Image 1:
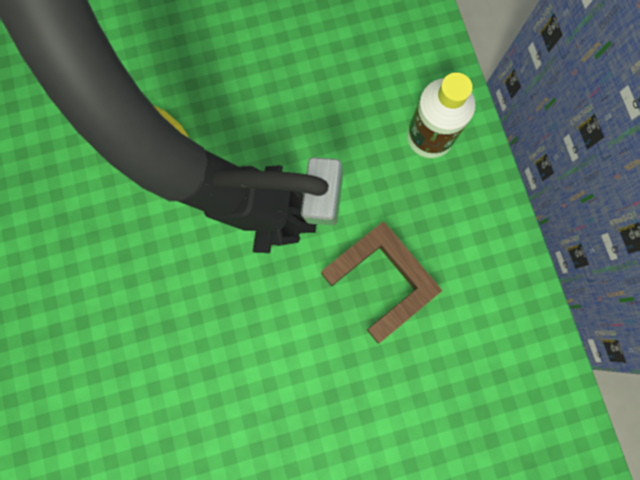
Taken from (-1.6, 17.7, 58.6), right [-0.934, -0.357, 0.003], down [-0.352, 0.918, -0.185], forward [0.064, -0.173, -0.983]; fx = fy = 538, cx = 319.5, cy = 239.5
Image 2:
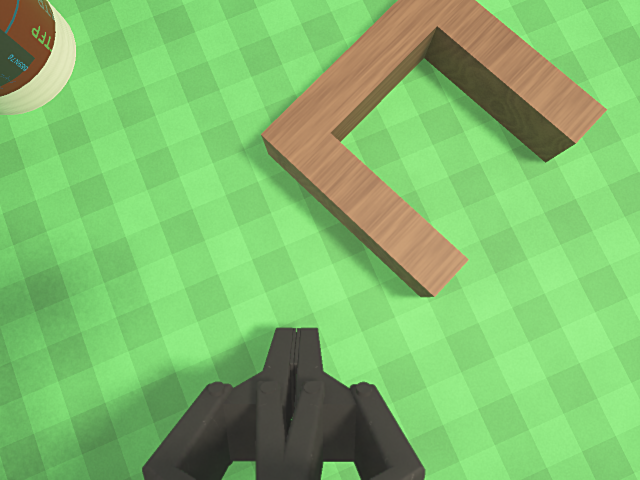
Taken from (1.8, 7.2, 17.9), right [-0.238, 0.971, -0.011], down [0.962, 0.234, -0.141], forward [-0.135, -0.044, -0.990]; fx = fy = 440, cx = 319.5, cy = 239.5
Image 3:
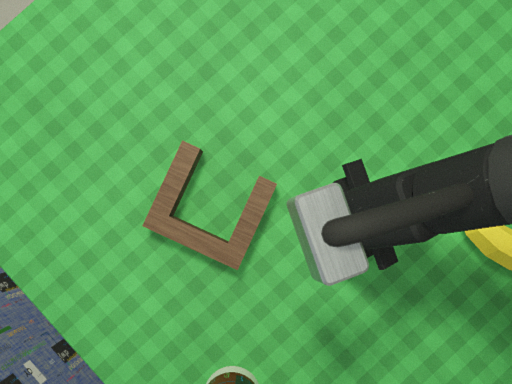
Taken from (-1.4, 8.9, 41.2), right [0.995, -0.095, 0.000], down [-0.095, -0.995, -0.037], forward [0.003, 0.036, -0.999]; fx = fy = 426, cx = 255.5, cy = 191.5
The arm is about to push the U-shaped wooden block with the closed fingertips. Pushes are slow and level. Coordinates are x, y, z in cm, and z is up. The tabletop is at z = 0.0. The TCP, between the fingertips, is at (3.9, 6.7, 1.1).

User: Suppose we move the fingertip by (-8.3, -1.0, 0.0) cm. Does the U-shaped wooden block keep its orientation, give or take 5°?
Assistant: No.

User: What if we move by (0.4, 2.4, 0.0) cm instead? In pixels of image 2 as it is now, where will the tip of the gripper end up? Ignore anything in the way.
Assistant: (358, 380)

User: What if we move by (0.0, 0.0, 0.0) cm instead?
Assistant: (298, 352)
